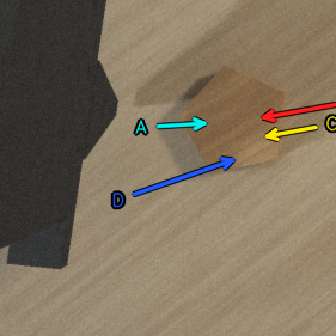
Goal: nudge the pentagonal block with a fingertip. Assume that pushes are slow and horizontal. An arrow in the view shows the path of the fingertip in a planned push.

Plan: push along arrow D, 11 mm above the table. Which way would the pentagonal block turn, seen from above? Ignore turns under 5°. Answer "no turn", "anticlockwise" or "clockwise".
anticlockwise

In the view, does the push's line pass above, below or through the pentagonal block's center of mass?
Below it

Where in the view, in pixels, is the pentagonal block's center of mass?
(238, 120)
